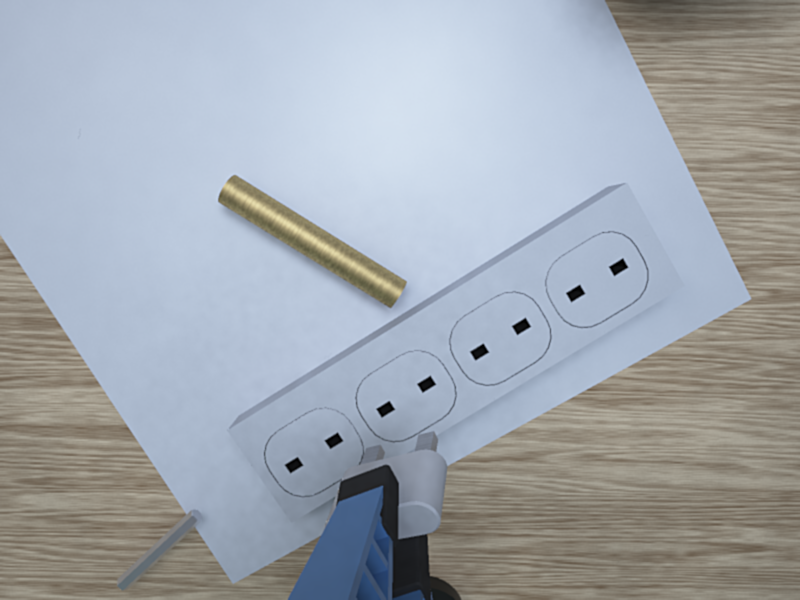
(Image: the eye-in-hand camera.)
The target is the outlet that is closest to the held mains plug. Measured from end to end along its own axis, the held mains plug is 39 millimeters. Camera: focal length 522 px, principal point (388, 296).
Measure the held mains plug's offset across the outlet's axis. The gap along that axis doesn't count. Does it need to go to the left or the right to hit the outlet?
right

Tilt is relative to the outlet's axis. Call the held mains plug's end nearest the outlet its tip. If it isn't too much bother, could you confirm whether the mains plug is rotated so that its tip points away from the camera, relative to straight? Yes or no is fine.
No

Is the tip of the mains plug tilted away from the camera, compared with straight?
No

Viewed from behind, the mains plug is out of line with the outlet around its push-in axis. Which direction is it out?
Clockwise

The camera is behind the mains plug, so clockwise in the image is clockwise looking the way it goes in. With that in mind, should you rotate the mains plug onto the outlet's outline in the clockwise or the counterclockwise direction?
Rotate it in the counterclockwise direction.

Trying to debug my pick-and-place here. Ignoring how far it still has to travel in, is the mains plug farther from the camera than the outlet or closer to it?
Farther

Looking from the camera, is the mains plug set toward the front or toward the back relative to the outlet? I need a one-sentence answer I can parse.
It is set toward the back.

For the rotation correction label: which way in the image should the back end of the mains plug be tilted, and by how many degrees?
Right, 14°

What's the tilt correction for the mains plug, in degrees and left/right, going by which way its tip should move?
14° left

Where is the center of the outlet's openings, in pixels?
(406, 396)

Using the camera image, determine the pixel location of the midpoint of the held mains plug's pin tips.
(401, 442)

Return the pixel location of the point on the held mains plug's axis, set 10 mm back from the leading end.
(396, 461)

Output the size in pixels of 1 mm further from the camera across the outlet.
2.1

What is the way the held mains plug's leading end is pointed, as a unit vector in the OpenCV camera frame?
[0.19, -0.41, 0.89]

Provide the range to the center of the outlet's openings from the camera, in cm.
24.2 cm

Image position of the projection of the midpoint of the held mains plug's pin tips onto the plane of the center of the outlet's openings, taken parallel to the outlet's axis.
(398, 404)

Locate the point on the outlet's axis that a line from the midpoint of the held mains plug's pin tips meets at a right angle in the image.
(411, 433)

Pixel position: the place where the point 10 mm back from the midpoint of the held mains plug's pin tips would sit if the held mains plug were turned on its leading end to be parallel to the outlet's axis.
(402, 454)

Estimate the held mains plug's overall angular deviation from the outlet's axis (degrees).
21°
